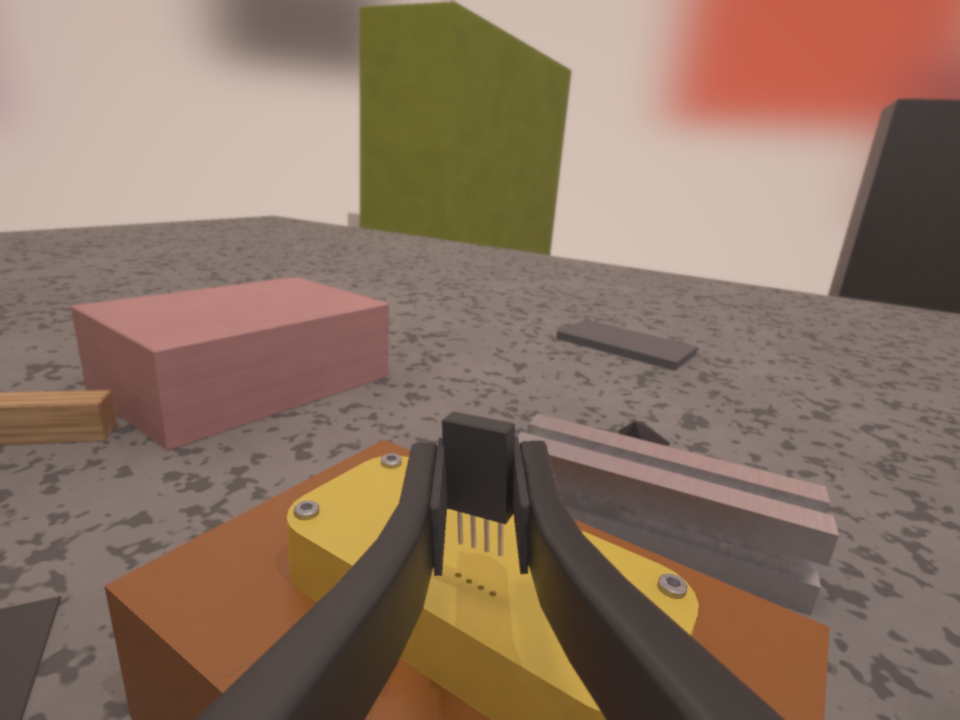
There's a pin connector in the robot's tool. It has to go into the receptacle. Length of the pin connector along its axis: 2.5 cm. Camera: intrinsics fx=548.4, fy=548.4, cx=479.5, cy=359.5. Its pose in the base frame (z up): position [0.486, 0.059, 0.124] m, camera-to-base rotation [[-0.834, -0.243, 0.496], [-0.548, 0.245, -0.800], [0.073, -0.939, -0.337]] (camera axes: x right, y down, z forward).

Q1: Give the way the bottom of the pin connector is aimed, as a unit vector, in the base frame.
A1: [-0.07, -0.05, -1.00]
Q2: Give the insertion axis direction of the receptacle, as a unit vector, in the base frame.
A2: [0.00, 0.00, -1.00]
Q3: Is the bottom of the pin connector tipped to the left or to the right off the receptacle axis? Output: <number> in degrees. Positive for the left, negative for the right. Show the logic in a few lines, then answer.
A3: Bottom at (480, 548)
20 mm back along its center line: (478, 446)
If it were straight, that would be at (489, 446)
The difference has a component of 11.0 px to the left
At about 6.22 px/mm, that's 11.0 / 6.22 = 1.8 mm
Its rear end leans asin(1.8 / 20) = 5° that way, so its bottom points to the right
Final answer: -5
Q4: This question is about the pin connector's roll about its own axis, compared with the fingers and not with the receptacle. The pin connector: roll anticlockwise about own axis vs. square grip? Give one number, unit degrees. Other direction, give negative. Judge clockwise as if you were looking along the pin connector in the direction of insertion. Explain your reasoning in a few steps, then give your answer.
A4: Across its bottom, its midline runs from (458, 542) to (502, 555)
Square in the fingers, that would run from (455, 549) to (504, 548)
So it's rolled about 26° clockwise
Final answer: -26
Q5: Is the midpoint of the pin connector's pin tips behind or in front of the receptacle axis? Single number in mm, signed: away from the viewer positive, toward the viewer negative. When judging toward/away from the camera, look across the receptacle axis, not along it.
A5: -2.1
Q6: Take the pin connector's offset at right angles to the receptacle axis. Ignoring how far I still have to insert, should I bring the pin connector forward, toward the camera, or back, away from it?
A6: I should bring it back.
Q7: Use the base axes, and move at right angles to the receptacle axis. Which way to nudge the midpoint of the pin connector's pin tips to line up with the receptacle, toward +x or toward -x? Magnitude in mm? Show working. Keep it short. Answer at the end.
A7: Move to the right ≈ -0.4 mm, along [-0.87, -0.50, 0.00]
Move away from the viewer ≈ 2.1 mm, along [0.50, -0.87, 0.00]
x: -0.4 × -0.87 + 2.1 × 0.5 = 1.4 mm
Final answer: +x, 1.4 mm
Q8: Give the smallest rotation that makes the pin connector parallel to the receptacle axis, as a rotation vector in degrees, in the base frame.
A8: [3, -4, 0]
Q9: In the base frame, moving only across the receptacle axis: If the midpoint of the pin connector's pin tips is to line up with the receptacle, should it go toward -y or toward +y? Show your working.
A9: Move to the right ≈ -0.4 mm, along [-0.87, -0.50, 0.00]
Move away from the viewer ≈ 2.1 mm, along [0.50, -0.87, 0.00]
y: -0.4 × -0.5 + 2.1 × -0.87 = -1.6 mm
Final answer: -y
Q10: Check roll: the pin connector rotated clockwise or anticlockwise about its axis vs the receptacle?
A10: anticlockwise
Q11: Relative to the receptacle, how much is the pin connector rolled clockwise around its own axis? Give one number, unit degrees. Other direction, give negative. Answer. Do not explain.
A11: -8
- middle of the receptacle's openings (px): (475, 583)
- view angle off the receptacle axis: 48 deg
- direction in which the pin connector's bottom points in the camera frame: [0.02, 0.94, 0.34]
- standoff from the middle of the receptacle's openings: 9.6 mm
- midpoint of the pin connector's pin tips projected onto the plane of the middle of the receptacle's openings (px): (476, 592)
